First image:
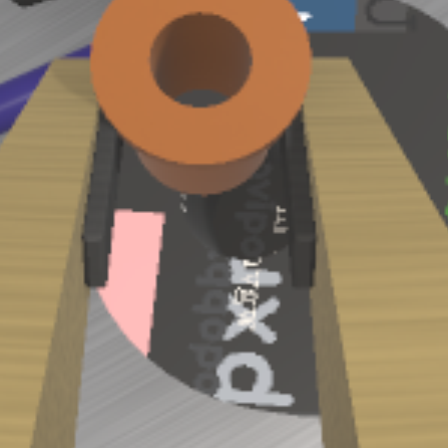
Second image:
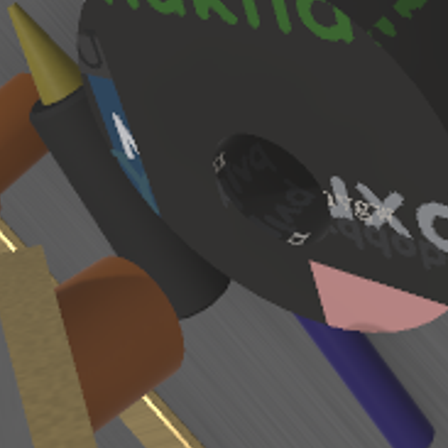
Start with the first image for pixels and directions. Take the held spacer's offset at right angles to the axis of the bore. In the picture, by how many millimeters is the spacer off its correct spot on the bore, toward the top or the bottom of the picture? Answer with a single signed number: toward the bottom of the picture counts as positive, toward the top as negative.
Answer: -3 mm
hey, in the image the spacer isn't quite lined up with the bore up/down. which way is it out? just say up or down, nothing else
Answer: up
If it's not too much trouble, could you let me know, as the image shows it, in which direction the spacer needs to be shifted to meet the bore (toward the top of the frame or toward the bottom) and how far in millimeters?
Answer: Toward the bottom of the frame, 3 mm
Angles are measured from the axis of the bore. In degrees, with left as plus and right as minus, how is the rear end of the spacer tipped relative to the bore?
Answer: -13°
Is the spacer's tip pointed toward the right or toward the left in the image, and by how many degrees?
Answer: Toward the left, 13°
